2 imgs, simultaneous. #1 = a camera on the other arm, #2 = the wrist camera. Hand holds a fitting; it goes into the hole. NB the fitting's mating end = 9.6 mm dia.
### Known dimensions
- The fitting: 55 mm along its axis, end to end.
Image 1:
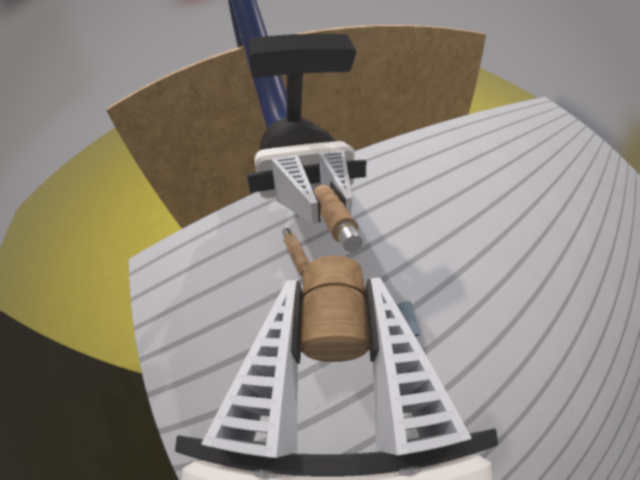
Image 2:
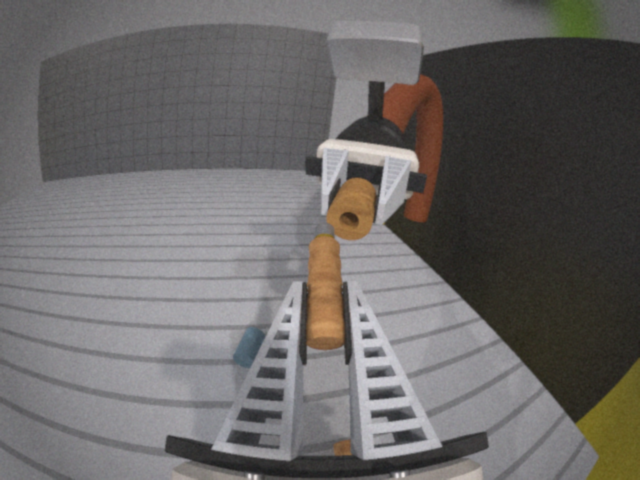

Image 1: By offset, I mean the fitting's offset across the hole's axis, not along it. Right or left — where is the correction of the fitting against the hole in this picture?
Left
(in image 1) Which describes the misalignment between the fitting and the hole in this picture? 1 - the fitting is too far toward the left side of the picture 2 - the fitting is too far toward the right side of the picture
2
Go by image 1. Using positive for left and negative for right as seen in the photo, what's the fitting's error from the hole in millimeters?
-9.4 mm
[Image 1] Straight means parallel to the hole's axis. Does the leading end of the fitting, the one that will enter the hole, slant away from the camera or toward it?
toward
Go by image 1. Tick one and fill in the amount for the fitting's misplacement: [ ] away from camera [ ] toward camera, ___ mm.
Toward camera, 1.3 mm
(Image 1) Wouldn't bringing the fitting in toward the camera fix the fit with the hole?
No
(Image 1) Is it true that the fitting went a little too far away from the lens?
No
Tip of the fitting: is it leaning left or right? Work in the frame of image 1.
Right.
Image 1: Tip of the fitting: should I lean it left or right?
Left.
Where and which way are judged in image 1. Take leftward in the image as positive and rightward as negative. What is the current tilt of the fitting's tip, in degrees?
-15.9°
